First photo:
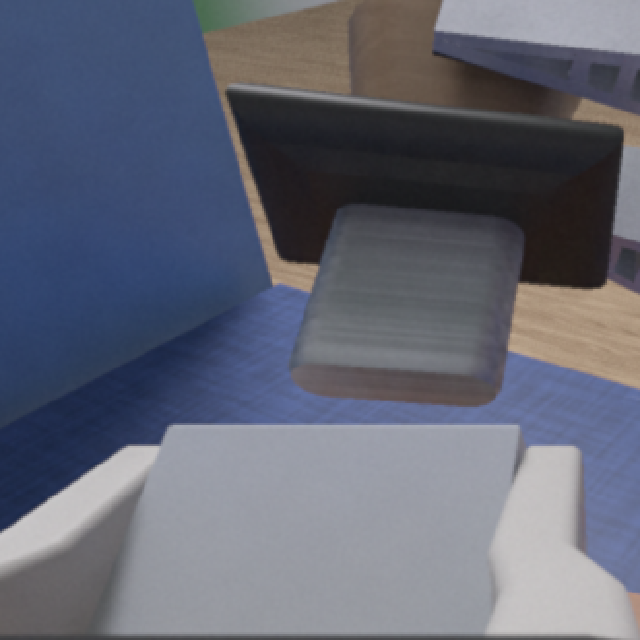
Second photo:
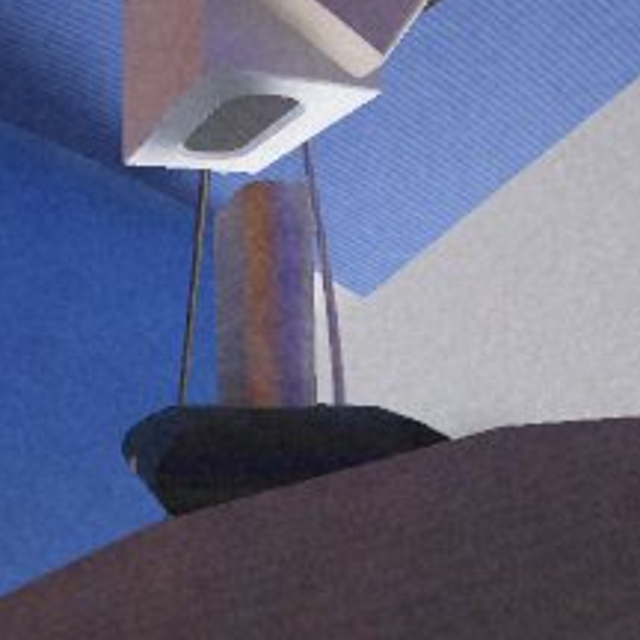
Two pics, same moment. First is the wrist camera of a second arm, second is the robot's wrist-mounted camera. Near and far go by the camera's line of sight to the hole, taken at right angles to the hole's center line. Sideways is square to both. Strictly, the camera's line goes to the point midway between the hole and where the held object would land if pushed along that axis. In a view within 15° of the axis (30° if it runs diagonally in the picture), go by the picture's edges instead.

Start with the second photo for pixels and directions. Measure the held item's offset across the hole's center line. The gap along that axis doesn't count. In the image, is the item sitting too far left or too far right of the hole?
Right
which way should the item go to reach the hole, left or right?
left
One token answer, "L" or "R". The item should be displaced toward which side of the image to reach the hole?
L
